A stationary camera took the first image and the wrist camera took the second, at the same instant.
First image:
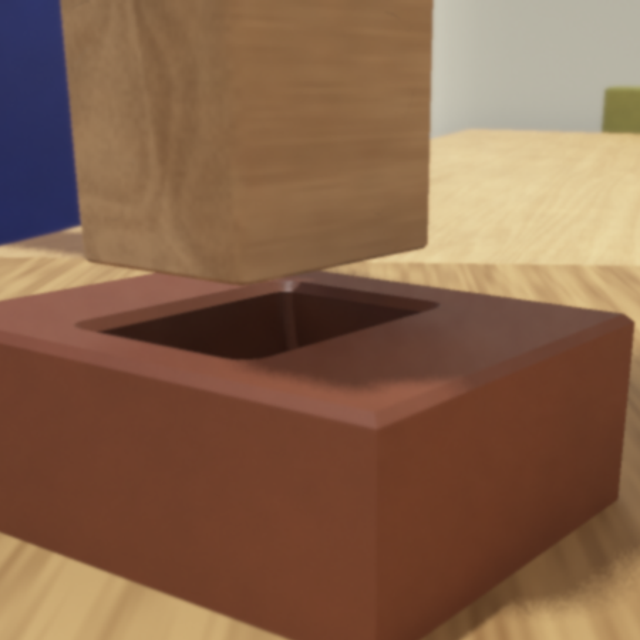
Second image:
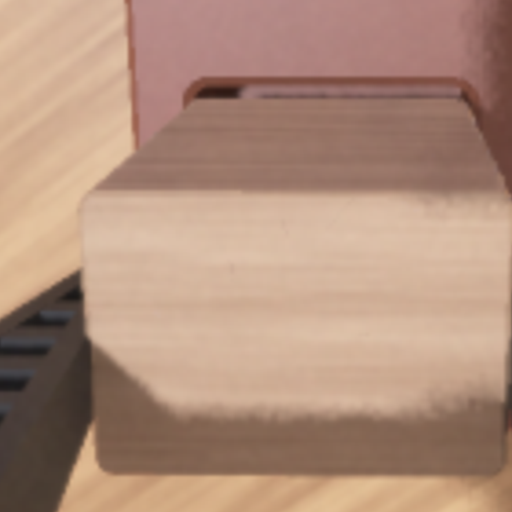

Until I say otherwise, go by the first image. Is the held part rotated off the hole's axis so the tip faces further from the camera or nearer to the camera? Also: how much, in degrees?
0°

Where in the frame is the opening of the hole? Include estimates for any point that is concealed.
(267, 313)

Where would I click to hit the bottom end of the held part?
(265, 254)

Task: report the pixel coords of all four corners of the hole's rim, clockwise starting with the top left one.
(77, 324), (282, 281), (437, 304), (246, 358)

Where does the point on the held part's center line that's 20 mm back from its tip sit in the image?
(261, 138)

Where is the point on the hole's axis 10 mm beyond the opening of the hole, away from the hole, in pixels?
(265, 259)

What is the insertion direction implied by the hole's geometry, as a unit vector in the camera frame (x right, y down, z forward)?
[-0.02, 0.93, 0.37]

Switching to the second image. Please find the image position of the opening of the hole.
(331, 186)

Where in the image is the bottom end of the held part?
(329, 197)

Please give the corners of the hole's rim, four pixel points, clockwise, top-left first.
(191, 87), (471, 87), (466, 281), (199, 279)

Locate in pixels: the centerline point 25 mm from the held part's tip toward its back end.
(323, 225)

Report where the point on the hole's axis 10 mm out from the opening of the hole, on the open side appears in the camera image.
(329, 196)

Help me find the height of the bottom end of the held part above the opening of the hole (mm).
11.0 mm

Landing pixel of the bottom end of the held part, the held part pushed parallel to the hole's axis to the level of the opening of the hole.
(331, 186)

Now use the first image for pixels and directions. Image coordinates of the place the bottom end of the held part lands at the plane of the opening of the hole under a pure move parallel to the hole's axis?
(267, 313)
